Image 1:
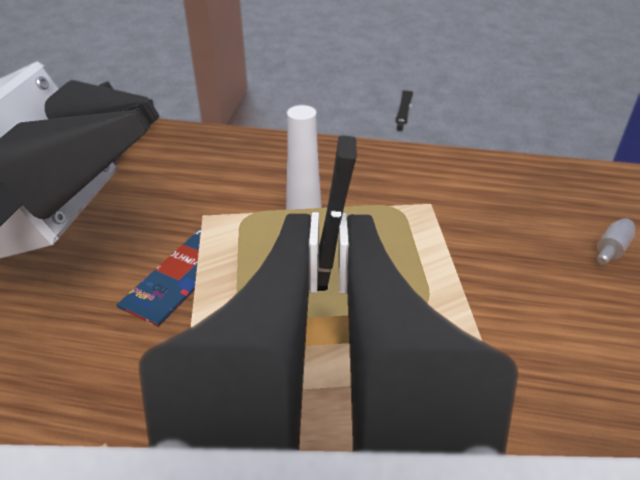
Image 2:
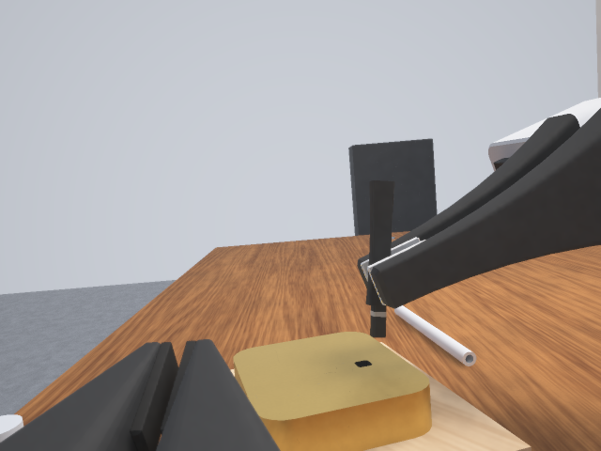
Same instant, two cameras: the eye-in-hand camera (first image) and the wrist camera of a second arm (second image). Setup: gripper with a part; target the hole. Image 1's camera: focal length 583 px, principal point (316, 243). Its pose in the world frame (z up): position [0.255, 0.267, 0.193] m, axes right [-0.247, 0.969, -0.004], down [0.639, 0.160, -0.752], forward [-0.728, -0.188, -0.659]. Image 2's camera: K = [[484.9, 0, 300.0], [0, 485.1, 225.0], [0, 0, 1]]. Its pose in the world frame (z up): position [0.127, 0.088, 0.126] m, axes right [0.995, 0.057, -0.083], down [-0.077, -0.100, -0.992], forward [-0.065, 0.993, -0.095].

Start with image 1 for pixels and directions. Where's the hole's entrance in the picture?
(319, 285)

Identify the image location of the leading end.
(321, 279)

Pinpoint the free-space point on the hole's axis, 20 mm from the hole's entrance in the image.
(319, 235)

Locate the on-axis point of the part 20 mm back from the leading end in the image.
(330, 234)

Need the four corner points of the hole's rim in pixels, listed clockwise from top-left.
(311, 280), (327, 279), (328, 290), (312, 291)

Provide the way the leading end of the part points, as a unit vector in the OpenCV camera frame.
[-0.11, 0.65, 0.76]

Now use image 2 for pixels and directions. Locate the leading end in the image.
(377, 336)

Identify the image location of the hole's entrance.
(363, 363)

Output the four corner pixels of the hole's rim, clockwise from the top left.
(353, 362), (367, 359), (373, 364), (359, 367)

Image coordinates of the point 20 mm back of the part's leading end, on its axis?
(379, 273)

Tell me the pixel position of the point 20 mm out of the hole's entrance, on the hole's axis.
(358, 301)

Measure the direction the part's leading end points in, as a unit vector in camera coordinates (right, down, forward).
[-0.04, 1.00, -0.05]

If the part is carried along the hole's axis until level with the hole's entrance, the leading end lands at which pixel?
(379, 360)

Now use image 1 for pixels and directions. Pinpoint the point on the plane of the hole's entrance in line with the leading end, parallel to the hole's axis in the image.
(321, 298)

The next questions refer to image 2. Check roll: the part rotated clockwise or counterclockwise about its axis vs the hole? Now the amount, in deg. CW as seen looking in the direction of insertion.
6.0 degrees clockwise

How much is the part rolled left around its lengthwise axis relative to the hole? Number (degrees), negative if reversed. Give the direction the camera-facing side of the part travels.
6.0

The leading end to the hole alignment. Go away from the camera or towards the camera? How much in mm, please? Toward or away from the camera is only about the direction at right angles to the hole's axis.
2.1 mm towards

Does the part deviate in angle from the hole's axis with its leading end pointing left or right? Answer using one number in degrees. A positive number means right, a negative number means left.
-5.8

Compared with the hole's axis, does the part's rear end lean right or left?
Right

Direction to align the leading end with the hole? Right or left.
Left

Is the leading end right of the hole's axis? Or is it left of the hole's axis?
Right

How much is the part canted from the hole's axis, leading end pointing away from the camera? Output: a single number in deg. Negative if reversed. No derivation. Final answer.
-8.9

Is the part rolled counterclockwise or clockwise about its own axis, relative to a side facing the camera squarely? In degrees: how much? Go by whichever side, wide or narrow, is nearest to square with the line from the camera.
Unclear from this view: somewhere between 2.0 degrees counterclockwise and 37.0 degrees counterclockwise. A closer look or another angle would help.
